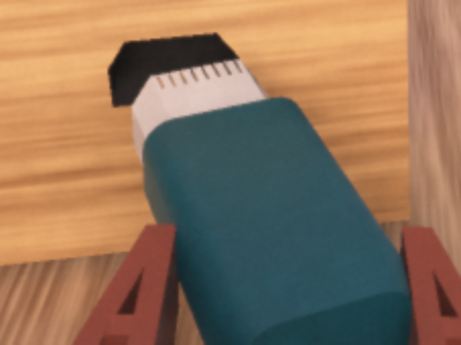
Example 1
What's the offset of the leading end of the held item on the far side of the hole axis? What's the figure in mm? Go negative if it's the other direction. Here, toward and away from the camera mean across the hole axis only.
+1.5
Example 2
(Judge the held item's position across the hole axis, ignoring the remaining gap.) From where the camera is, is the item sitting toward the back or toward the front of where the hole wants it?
back
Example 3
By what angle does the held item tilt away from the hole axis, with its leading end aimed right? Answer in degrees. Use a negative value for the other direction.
-16
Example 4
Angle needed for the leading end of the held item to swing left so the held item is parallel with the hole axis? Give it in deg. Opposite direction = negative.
-16
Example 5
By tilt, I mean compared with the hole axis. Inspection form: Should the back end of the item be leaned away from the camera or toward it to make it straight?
The back end should be leaned 2° away from the camera.
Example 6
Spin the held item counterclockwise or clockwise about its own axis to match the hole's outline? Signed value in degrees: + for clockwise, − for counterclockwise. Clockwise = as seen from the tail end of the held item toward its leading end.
-4
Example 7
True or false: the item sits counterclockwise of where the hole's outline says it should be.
False.
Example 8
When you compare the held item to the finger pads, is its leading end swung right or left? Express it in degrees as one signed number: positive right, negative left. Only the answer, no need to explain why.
-21
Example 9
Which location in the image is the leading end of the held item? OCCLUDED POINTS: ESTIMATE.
(196, 98)
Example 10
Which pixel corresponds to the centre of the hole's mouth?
(174, 69)
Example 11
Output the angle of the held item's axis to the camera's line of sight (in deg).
36
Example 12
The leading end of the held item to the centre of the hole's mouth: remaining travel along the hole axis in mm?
5.7 mm
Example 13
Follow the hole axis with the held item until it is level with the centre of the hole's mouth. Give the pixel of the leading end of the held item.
(196, 77)
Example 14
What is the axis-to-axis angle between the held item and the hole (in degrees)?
16
